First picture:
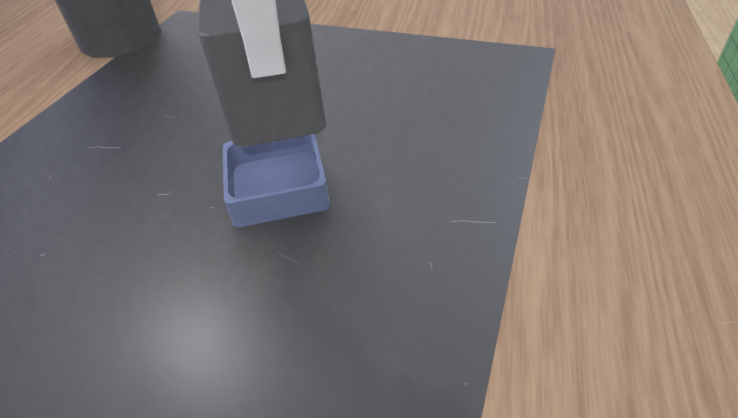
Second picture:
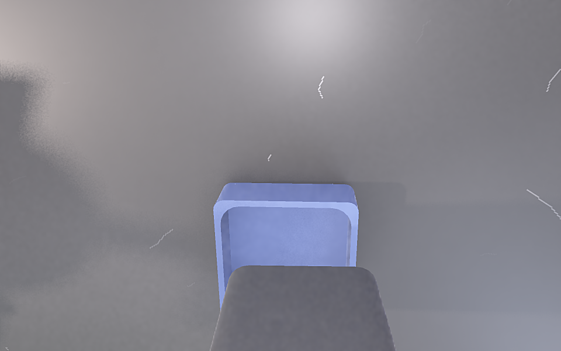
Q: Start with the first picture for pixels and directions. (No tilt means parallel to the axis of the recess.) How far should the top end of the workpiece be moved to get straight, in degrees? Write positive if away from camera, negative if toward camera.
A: -1.6°
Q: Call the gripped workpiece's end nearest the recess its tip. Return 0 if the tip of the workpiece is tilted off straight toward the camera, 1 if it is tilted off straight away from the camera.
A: 0
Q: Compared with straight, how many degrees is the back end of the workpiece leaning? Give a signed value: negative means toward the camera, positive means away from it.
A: +1.6°
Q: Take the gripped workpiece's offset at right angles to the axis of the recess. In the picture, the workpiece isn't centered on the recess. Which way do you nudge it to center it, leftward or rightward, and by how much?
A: Leftward, 10 mm
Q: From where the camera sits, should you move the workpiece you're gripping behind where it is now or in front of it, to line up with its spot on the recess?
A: In front
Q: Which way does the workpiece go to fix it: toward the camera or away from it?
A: Toward the camera, 7 mm.
